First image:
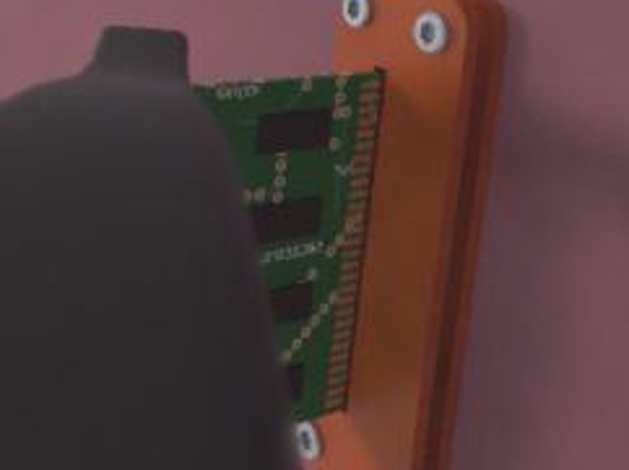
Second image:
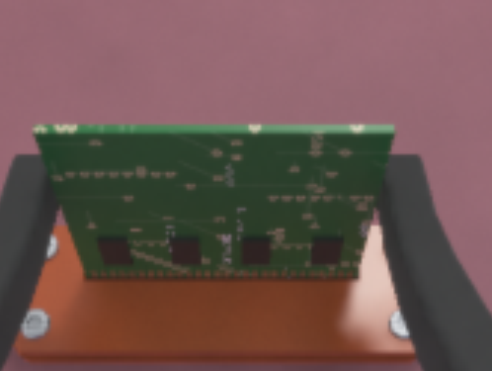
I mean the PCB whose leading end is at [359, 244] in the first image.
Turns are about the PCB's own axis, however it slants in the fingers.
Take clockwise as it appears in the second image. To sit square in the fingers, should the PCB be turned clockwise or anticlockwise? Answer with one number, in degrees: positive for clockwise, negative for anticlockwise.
0.0

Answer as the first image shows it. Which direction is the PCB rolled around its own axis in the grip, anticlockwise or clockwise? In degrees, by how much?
0.0°
